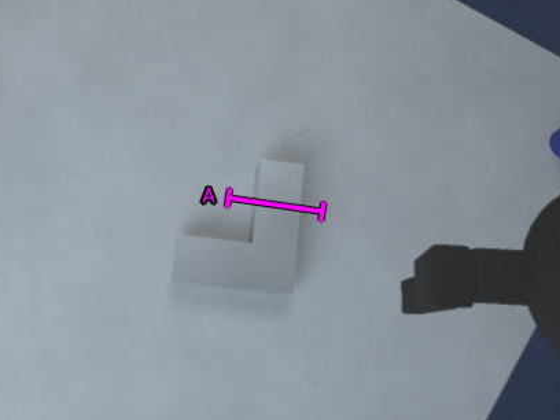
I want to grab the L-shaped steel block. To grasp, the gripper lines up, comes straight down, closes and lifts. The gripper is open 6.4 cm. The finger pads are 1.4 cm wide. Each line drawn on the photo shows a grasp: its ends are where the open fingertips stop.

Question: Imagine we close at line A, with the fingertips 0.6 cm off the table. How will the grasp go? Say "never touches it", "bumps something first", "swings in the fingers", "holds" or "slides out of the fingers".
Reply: holds
